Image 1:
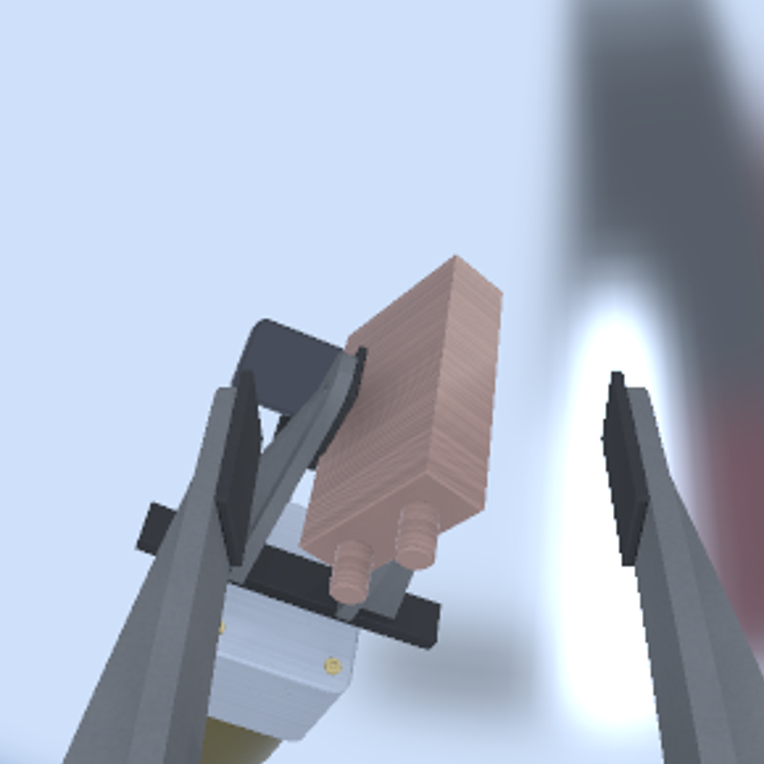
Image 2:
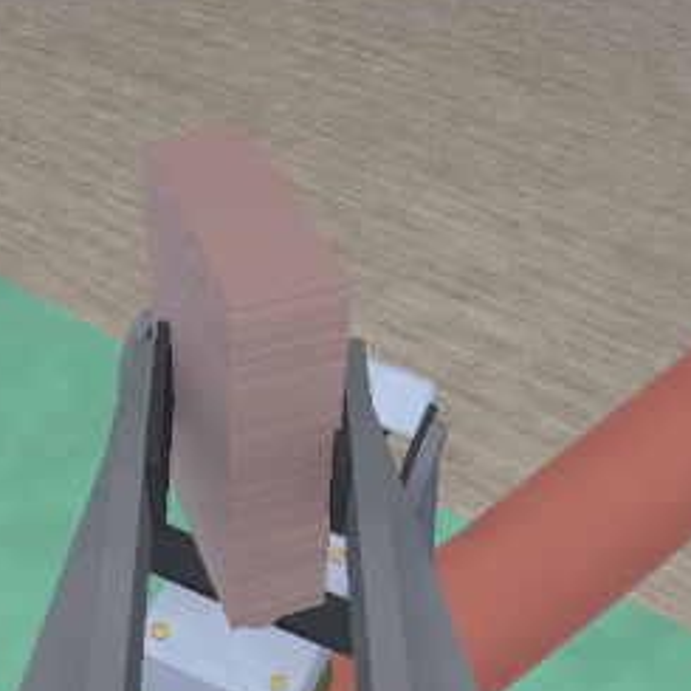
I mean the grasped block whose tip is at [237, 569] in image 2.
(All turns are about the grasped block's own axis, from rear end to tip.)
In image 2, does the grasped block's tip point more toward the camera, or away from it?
away
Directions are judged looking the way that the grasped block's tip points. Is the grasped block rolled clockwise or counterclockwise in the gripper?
counterclockwise
